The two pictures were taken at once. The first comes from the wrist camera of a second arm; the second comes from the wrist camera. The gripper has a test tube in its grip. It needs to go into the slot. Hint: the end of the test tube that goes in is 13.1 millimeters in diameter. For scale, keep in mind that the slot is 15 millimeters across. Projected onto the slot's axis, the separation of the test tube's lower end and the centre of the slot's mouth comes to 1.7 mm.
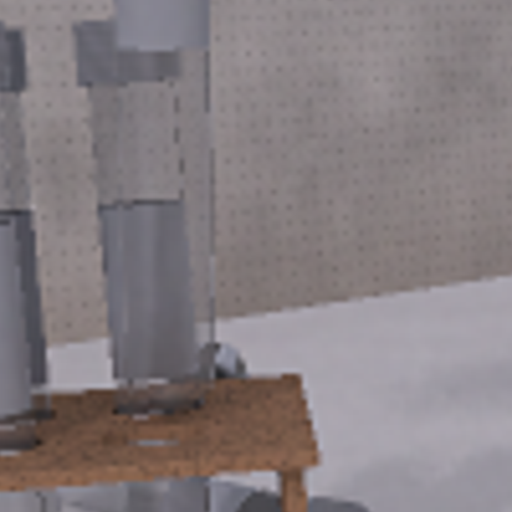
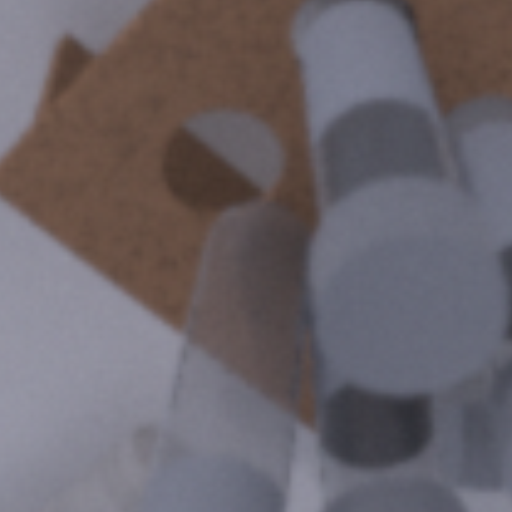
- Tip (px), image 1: x=171, y=410
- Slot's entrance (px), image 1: x=152, y=434
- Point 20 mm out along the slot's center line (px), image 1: x=140, y=294
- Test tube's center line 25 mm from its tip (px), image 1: x=167, y=240
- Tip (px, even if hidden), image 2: x=263, y=227
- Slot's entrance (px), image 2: x=223, y=165
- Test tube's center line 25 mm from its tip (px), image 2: x=243, y=343
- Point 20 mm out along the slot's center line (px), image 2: x=222, y=250
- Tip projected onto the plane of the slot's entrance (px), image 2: x=262, y=220
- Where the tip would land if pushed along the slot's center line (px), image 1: x=172, y=422

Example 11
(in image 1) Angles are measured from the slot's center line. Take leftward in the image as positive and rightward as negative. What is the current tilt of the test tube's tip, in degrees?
3°

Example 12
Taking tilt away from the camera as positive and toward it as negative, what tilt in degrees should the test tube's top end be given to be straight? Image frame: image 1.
+5°

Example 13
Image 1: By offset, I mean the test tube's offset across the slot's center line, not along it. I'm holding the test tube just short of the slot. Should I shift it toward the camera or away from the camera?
I should shift it toward the camera.

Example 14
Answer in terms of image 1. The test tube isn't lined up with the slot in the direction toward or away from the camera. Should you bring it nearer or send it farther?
Nearer
